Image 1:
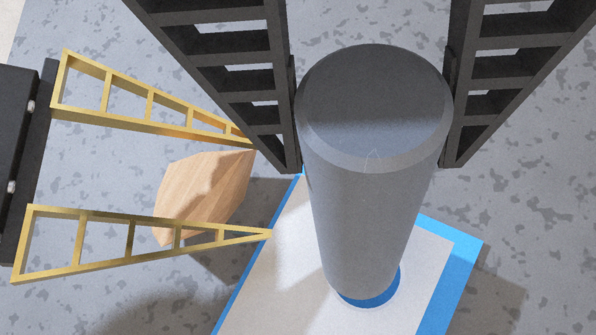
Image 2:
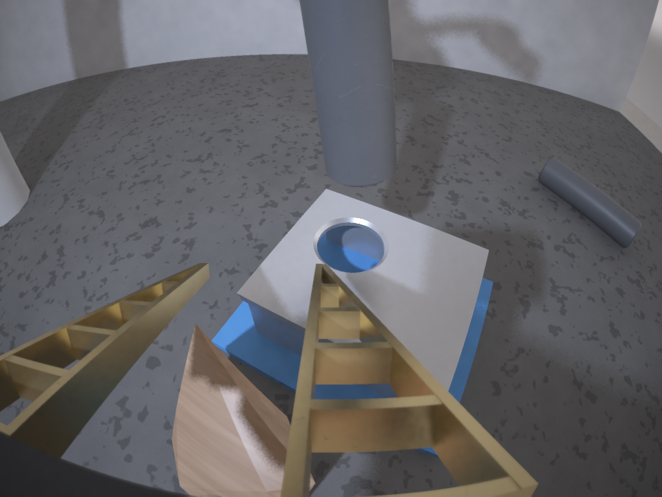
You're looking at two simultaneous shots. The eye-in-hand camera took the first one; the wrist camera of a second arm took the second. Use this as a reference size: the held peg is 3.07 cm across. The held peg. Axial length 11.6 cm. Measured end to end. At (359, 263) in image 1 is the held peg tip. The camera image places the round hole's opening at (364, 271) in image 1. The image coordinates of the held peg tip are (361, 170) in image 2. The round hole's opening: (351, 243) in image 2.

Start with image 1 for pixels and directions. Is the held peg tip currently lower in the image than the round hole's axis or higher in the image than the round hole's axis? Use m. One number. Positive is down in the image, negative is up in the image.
0.0013
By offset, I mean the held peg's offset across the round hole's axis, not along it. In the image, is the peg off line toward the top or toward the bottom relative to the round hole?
Toward the bottom
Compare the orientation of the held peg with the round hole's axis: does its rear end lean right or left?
right
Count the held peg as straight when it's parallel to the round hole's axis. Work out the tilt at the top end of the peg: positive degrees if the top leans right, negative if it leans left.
+5°
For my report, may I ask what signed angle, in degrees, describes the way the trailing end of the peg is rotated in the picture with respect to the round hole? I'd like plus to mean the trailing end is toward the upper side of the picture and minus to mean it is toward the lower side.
+9°
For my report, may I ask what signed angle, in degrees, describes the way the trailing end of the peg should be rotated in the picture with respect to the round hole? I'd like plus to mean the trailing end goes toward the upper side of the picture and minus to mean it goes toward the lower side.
-9°
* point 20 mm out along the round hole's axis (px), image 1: (362, 267)
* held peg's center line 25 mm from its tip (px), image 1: (360, 244)
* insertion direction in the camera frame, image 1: [0.19, 0.32, 0.93]
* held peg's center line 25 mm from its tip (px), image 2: (356, 117)
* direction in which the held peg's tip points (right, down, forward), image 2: [0.12, 0.73, 0.67]
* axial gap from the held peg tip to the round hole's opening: 0.0465 m
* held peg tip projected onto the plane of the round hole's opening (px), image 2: (353, 243)
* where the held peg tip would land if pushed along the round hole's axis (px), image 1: (365, 274)
